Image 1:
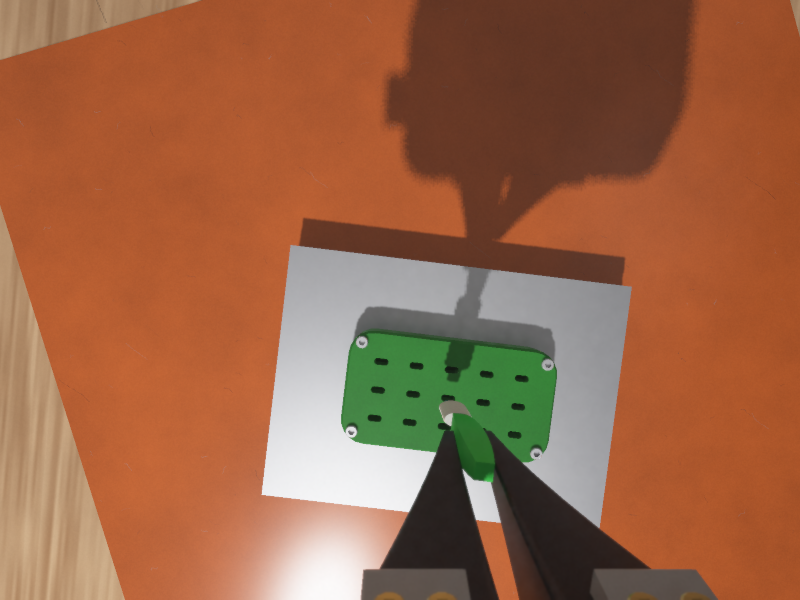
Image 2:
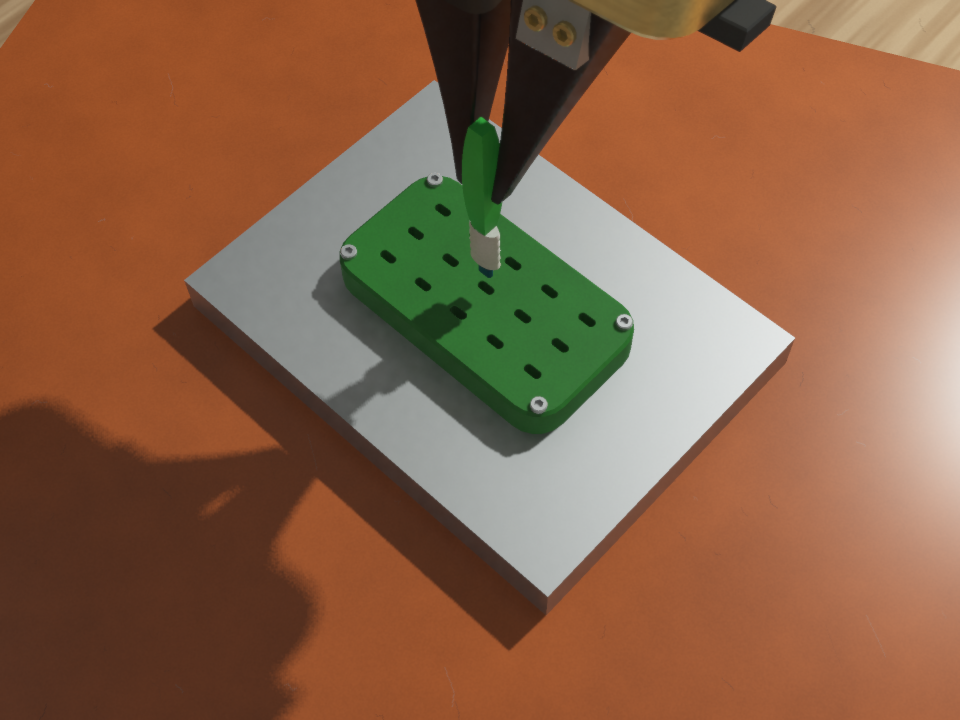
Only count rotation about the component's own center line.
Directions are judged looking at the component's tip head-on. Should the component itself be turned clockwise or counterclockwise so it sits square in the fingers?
clockwise
